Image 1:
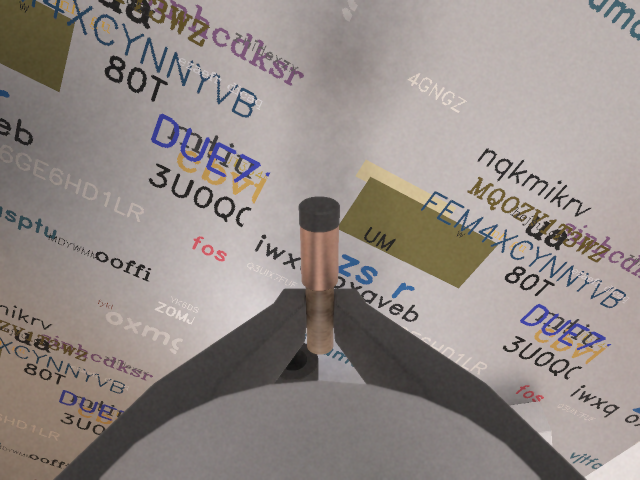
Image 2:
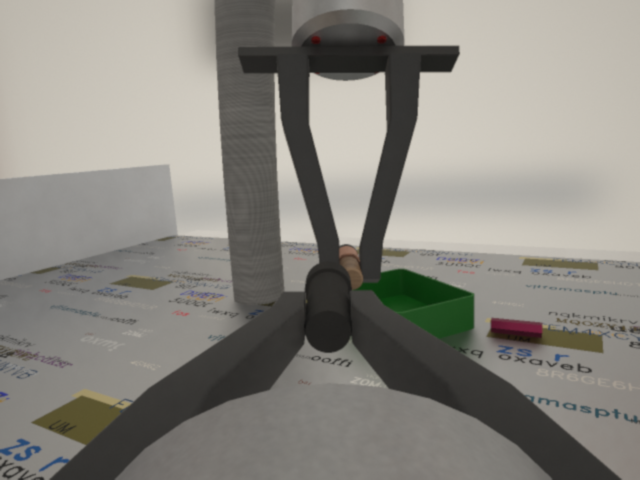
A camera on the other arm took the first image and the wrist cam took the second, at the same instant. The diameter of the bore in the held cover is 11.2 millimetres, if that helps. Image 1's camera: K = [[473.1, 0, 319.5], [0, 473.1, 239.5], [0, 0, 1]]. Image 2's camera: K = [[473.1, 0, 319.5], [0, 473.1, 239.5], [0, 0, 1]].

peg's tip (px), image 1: (320,346)
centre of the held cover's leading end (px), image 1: (293,359)
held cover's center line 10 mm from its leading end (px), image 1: (293,376)
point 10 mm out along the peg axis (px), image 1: (320,365)
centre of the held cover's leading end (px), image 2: (328,282)
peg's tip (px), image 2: (351,279)
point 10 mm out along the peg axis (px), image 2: (353,284)
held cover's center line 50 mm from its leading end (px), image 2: (328,330)
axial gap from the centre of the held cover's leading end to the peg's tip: 6.6 mm
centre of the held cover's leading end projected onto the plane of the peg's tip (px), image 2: (328,279)
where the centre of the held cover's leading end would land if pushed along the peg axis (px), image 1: (292,346)

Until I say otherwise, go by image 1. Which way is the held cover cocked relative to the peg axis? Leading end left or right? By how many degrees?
0 degrees

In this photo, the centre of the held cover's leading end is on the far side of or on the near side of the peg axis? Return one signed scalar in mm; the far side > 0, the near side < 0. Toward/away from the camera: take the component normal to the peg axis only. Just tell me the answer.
0.5

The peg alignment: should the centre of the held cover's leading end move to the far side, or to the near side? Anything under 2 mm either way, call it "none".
none

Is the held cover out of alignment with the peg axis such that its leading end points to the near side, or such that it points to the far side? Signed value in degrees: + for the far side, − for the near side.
-5

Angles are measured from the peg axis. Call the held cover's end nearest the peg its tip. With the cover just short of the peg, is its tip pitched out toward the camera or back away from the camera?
Out toward the camera
